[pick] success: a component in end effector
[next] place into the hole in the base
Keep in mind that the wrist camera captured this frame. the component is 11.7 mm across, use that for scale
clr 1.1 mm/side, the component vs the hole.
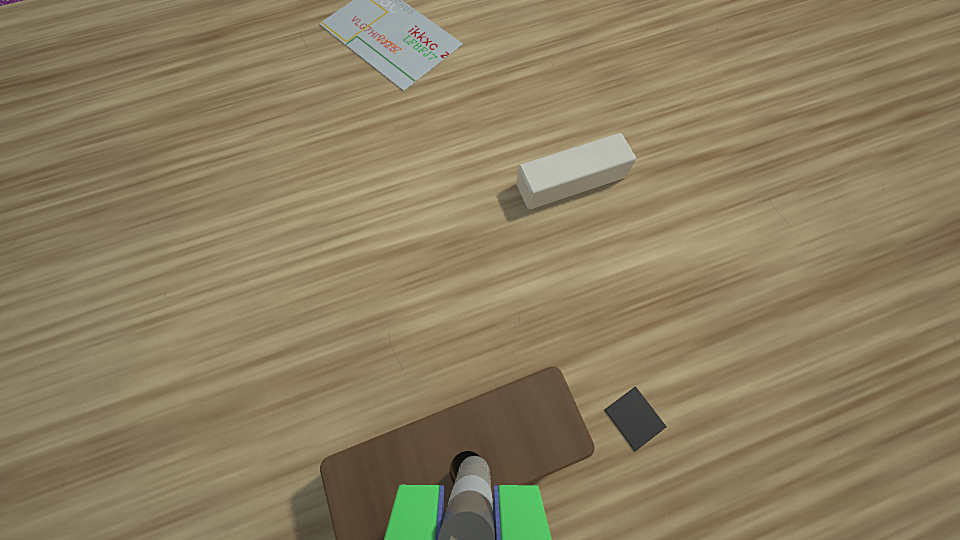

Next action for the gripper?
Swing the component's rear end 5 degrees up in the image, pivoting on its tip. Move the component 0.27 cm left. Then slide it straight in.
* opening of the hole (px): [467, 470]
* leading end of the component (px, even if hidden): [474, 472]
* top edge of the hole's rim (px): [467, 450]
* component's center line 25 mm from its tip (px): [472, 488]
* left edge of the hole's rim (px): [449, 470]
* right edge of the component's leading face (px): [488, 472]
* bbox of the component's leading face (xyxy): [460, 457, 488, 488]
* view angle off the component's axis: 10 degrees
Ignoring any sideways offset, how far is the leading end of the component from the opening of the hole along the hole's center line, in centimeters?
Unclear when looking along the axis: roughly 0.00 to 1.10 cm. A look from the side would settle it.
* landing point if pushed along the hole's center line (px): [474, 471]
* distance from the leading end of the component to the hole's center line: 0.27 cm
